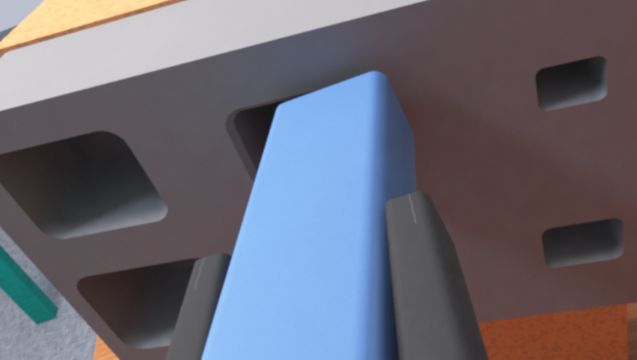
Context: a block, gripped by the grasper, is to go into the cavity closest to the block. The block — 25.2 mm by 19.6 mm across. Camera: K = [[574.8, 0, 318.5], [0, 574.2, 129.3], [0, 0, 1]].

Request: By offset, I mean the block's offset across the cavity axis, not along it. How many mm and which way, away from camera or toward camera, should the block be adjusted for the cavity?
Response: 9.1 mm away from the camera.

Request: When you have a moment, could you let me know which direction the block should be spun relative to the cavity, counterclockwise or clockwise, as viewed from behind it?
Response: Clockwise

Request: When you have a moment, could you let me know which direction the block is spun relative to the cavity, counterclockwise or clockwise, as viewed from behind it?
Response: Counterclockwise

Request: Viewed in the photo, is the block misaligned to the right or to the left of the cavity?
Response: Right

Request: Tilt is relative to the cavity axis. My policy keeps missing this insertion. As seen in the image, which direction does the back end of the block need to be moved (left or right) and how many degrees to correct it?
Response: Right, 2 degrees
